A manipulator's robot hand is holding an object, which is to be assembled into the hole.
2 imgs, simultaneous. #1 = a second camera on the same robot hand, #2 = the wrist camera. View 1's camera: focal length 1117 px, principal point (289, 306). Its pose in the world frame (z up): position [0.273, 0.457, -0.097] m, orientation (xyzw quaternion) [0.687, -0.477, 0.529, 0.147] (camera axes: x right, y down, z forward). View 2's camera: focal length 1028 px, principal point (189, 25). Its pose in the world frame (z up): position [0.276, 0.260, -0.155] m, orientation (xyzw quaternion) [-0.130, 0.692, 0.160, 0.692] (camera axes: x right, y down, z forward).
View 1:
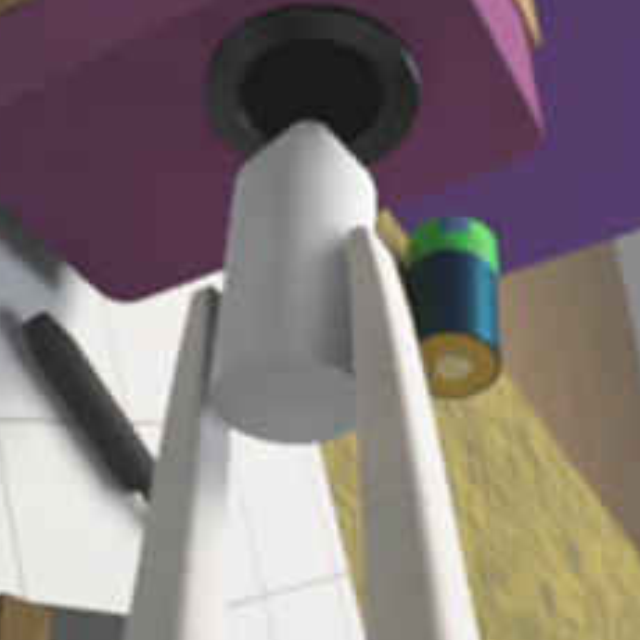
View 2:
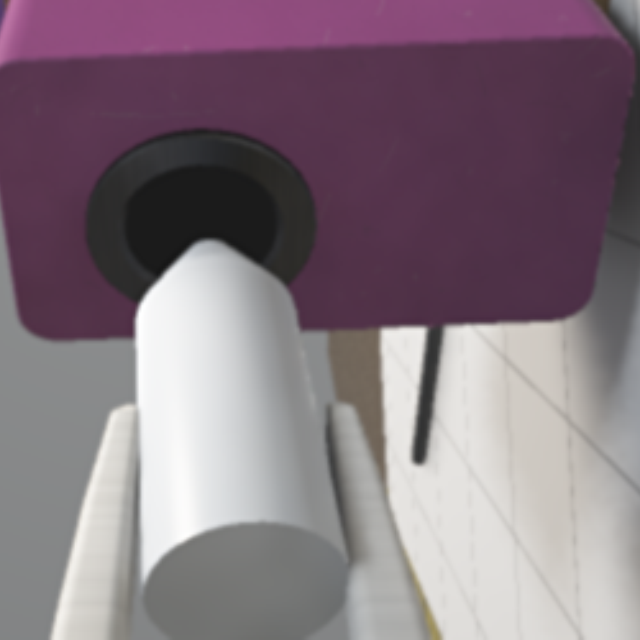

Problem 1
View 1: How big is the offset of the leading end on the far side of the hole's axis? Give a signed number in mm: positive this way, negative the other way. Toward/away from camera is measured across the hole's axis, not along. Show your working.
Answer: View 1: leading end at (308, 137), hole at (311, 101)
View 2: leading end at (209, 259), hole at (201, 232)
Let g be the gap along the axis, d the offset away from view 1's camera, and s the offset to the right in view 1
s ≈ -0.4 mm
In view 1 it looks 5.4 mm out along the axis: 0.64 g + 0.76 d = 5.4
In view 2 it looks 3.7 mm out along the axis: 0.63 g - 0.67 d - 0.38 s = 3.7
Solving: g = 7.0 mm, d = 1.2 mm
So: 1.2
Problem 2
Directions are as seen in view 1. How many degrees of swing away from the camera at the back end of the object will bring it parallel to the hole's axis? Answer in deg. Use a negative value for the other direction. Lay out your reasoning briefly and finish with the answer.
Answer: Leading end at (308, 137)
30 mm back along its center line: (297, 288)
If it were straight, that would be at (306, 285)
The difference has a component of 3.5 px away from the camera
At about 4.74 px/mm, that's 3.5 / 4.74 = 0.7 mm
Its back end leans asin(0.7 / 30) = 1° that way, so its leading end points towards the camera
So: -1
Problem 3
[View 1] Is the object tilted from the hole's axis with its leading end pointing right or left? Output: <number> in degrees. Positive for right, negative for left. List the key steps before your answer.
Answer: Leading end at (308, 137)
30 mm back along its center line: (297, 288)
If it were straight, that would be at (306, 285)
The difference has a component of 8.7 px left
At about 7.29 px/mm, that's 8.7 / 7.29 = 1.2 mm
Its back end leans asin(1.2 / 30) = 2° that way, so its leading end points right
So: 2
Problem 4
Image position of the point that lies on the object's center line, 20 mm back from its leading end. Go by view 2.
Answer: (221, 367)
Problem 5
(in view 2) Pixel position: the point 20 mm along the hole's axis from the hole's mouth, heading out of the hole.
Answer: (204, 332)
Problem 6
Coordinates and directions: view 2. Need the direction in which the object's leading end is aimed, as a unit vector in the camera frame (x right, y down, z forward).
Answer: [-0.06, -0.46, 0.88]
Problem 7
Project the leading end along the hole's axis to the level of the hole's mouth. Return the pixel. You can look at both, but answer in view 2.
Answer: (207, 227)
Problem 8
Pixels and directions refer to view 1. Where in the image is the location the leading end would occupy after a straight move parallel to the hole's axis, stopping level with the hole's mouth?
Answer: (309, 107)
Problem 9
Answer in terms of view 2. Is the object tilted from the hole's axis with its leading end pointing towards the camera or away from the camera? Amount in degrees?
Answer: 0°
